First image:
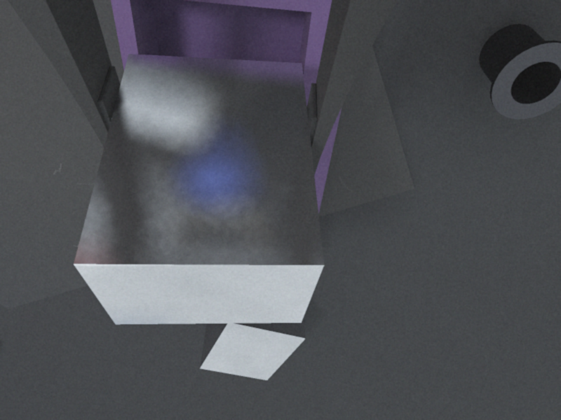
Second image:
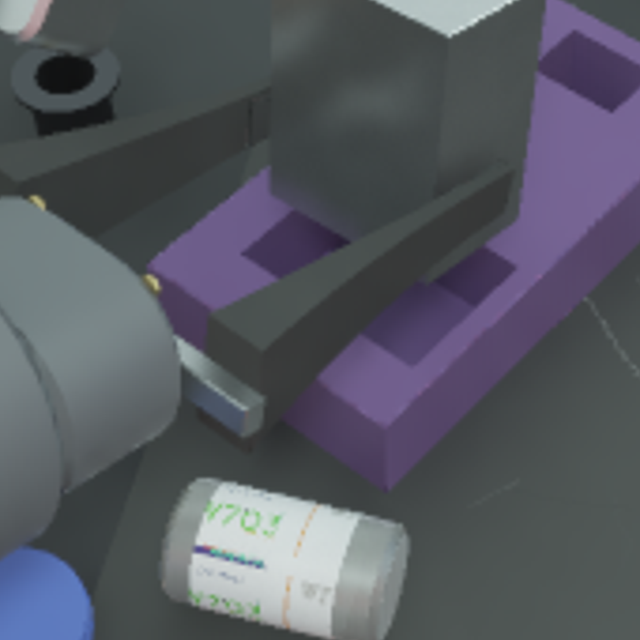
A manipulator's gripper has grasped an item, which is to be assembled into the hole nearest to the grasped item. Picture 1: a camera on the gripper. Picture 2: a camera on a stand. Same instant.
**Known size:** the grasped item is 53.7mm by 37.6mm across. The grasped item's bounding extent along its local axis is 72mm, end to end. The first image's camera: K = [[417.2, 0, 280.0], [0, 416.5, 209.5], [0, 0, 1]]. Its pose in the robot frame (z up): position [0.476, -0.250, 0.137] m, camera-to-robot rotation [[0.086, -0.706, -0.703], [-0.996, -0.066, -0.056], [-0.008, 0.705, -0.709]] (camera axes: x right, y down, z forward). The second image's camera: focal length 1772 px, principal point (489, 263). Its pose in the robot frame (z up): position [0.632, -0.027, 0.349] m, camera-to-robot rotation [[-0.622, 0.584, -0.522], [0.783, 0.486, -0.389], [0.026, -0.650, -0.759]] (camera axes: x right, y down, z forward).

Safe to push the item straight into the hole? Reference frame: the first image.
No. Tilt the item's tail end 6° left and 10° towards the camera, pivoting on its leading end. Shift the item 6 mm towards the camera. Then push it straight in.

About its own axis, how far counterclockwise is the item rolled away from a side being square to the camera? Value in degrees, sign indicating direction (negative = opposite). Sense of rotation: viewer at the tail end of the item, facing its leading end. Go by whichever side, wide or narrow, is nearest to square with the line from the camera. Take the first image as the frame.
+4

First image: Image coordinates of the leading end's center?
(218, 104)

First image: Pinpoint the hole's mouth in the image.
(222, 66)

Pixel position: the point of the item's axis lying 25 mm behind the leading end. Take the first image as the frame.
(215, 158)

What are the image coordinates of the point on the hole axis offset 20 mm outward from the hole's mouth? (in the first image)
(215, 94)

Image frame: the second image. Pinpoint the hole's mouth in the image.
(379, 260)

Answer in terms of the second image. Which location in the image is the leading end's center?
(393, 207)

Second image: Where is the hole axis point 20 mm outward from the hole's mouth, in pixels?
(377, 209)

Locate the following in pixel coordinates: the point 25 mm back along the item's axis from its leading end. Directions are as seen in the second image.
(399, 128)

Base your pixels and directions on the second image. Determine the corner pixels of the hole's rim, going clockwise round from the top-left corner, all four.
(240, 253), (349, 162), (518, 267), (412, 368)

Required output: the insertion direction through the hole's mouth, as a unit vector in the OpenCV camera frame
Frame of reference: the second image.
[-0.03, 0.65, 0.76]

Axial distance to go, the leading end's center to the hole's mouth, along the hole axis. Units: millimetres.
15 mm

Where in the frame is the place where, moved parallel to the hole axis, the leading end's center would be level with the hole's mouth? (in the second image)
(394, 245)

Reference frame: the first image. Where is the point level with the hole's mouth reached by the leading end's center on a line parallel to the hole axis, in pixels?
(223, 83)

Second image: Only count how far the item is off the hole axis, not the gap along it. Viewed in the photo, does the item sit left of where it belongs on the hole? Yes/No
No

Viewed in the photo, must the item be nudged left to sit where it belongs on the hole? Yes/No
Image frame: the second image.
Yes
